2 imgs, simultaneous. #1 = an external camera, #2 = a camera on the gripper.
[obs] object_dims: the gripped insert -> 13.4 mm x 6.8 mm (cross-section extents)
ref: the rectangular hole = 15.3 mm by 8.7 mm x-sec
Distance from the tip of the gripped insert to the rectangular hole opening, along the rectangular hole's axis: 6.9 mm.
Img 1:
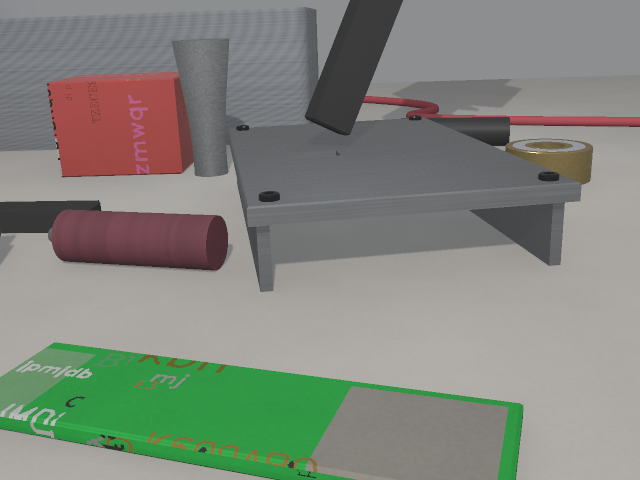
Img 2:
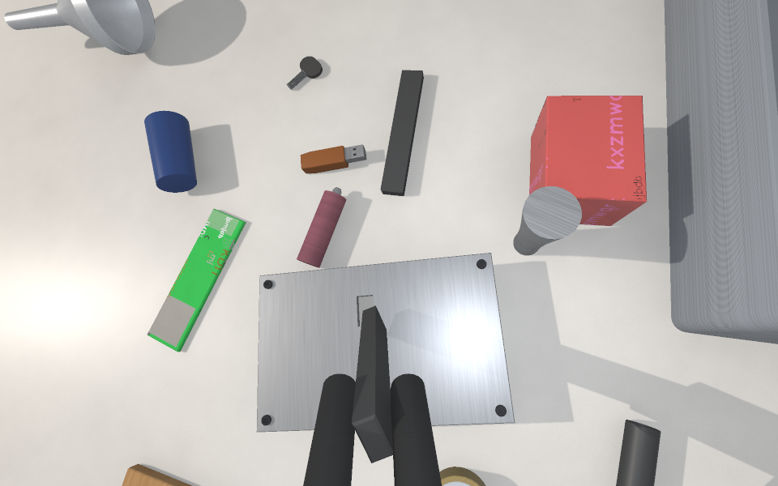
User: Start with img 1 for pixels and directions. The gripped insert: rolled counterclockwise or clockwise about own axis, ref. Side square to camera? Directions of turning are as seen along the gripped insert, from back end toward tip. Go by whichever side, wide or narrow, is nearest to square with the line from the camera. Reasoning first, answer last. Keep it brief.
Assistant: Across its tip, its midline runs from [310, 120] to [342, 134]
Square to the camera, that would run from [308, 120] to [344, 134]
So it's rolled about 27° counterclockwise
Answer: Counterclockwise
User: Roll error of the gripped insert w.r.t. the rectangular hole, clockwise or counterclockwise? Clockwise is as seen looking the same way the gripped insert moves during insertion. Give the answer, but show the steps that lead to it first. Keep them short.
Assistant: Across its tip, its midline runs from [310, 120] to [342, 134]
Matched to the rectangular hole, that would run from [308, 120] to [344, 135]
So it's rolled about 17° counterclockwise
Answer: Counterclockwise
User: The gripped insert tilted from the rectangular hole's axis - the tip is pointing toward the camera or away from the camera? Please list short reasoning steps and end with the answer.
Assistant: If it were straight, the gripped insert would be seen about 82° from end-on
It's seen about 95° from end-on
Its back end leans 95 - 82 = 13° away from the camera, so its tip points toward the camera
Answer: Toward
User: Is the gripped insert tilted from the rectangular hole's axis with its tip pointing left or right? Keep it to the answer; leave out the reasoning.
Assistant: Left
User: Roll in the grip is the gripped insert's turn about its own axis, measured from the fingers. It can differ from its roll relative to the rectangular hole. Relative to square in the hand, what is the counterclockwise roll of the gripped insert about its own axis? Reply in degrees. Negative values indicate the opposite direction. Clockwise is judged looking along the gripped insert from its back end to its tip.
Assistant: 24
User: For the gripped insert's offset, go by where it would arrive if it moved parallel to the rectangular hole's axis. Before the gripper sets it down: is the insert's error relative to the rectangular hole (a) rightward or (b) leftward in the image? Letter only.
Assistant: a
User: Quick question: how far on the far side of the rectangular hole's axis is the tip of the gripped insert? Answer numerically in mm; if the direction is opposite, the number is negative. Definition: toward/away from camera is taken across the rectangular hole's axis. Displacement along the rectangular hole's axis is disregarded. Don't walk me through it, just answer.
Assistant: 6.6
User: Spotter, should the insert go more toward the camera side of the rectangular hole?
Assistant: Yes
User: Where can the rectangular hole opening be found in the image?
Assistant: [313, 154]
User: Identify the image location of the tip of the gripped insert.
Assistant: [326, 127]
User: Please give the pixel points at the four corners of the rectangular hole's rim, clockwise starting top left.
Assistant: [286, 153], [335, 150], [341, 155], [289, 158]
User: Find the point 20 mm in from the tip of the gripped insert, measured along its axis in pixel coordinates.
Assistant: [350, 66]
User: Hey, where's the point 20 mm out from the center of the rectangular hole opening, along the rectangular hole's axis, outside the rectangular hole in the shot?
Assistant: [310, 86]
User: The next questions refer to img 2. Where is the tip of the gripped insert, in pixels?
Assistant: [374, 319]
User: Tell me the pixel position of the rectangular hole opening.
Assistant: [365, 310]
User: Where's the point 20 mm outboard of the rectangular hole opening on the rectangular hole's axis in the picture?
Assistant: [355, 308]
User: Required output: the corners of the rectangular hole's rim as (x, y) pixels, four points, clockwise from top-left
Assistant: [356, 296], [372, 294], [374, 325], [357, 326]
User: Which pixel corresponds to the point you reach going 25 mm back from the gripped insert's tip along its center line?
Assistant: [374, 343]
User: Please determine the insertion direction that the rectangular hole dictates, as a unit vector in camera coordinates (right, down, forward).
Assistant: [0.16, 0.23, 0.96]
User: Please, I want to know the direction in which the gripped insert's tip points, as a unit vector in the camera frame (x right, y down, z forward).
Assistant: [-0.03, -0.19, 0.98]
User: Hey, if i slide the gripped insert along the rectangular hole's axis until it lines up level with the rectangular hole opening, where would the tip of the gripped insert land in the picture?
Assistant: [377, 320]
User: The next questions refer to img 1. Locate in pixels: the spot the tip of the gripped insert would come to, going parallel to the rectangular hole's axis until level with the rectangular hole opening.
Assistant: [327, 149]
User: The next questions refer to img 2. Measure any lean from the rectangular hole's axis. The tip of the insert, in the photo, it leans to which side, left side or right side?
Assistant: left
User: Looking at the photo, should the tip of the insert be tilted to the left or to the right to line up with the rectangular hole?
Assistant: To the right.
